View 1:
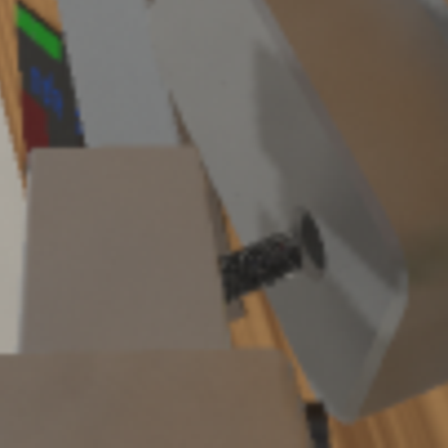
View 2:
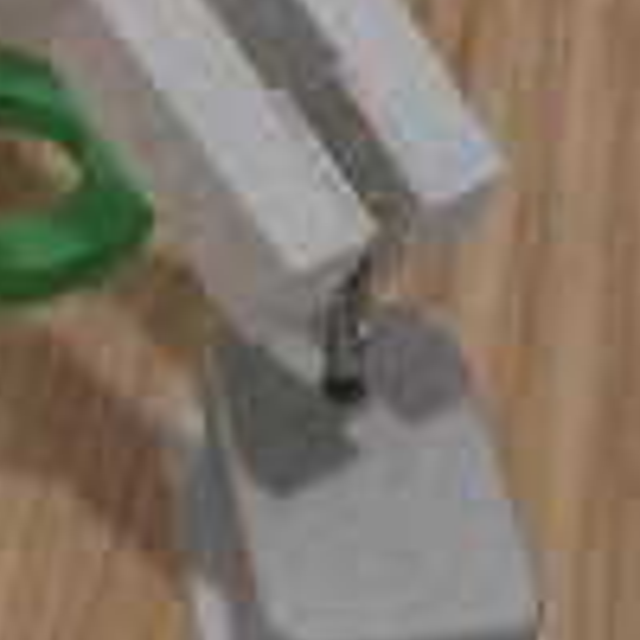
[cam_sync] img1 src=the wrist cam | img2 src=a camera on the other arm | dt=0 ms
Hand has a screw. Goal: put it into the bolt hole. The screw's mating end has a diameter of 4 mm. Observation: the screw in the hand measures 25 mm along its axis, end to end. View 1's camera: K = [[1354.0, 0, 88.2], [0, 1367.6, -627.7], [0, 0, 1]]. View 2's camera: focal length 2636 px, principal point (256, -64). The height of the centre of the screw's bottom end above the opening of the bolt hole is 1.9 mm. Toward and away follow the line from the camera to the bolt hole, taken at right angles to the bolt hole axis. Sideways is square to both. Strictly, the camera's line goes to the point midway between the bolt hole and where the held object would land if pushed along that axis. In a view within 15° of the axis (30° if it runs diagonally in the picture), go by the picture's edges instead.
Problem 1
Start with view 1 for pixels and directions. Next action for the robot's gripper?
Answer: Swing the screw's tail end 2 degrees toward the top of the picture, pivoting on its tip. Then guide it straight in.
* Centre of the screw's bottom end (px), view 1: (293, 251)
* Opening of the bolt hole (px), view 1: (307, 243)
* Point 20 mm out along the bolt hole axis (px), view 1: (132, 303)
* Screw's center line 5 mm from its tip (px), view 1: (251, 268)
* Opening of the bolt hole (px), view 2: (344, 380)
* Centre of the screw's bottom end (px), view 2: (343, 365)
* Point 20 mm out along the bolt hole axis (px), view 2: (354, 243)
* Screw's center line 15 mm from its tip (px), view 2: (351, 259)
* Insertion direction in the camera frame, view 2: [-0.03, 0.81, 0.58]
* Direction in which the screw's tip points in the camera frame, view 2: [-0.04, 0.84, 0.55]
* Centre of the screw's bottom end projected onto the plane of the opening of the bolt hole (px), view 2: (342, 378)
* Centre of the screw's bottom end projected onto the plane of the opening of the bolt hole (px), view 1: (309, 246)

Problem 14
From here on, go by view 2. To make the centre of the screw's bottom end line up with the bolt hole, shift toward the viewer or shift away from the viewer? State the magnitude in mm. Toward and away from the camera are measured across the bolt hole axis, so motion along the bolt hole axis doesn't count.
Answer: 0 mm

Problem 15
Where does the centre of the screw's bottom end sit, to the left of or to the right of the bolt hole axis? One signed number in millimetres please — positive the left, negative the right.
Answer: 0
